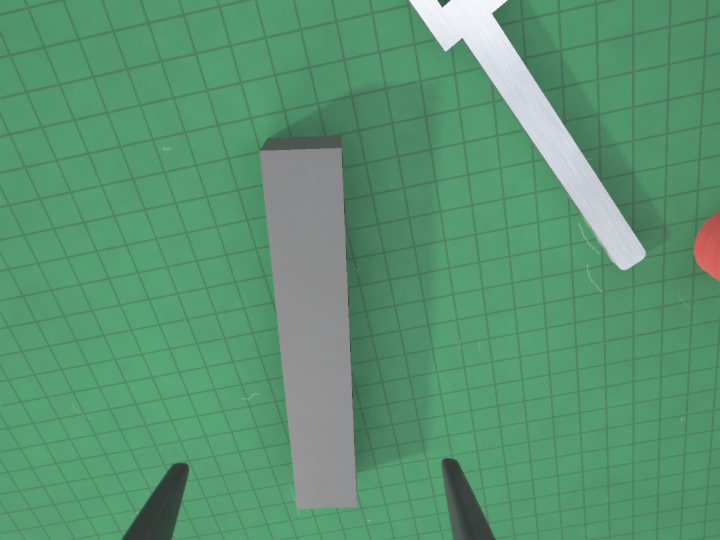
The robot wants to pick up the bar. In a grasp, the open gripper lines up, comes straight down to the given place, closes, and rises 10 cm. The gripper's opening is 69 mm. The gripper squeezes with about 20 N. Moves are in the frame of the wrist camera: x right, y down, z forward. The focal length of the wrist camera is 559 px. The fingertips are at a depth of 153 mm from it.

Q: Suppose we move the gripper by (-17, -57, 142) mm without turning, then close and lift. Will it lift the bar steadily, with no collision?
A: Yes

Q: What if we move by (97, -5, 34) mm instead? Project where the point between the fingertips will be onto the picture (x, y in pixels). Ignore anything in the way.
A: (615, 416)

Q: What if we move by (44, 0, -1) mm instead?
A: (476, 466)

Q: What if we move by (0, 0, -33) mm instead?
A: (303, 518)

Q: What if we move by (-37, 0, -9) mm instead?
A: (167, 478)

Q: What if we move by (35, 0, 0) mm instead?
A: (442, 465)

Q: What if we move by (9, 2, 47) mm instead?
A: (351, 425)
